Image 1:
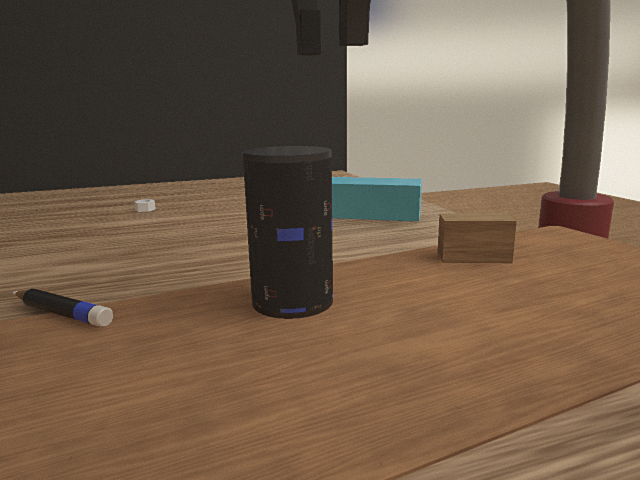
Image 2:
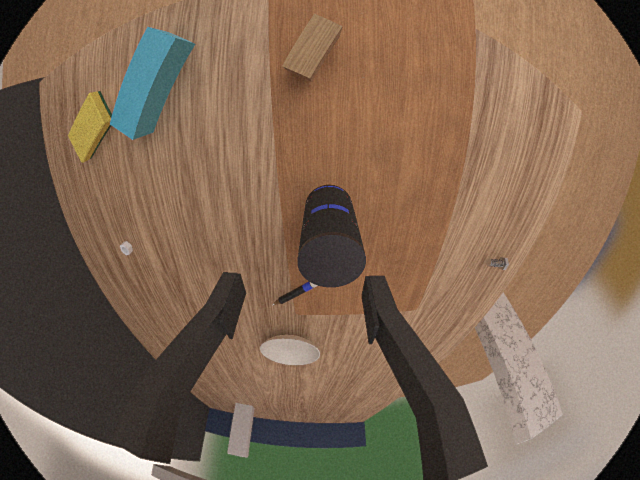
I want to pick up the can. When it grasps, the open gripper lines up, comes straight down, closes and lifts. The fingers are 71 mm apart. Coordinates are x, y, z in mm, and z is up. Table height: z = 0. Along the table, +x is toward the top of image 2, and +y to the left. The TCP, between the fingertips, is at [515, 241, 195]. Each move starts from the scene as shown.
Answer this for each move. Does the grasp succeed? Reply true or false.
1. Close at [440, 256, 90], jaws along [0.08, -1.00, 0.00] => false
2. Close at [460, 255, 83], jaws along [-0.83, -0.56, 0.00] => false
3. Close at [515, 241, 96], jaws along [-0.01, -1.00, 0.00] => false
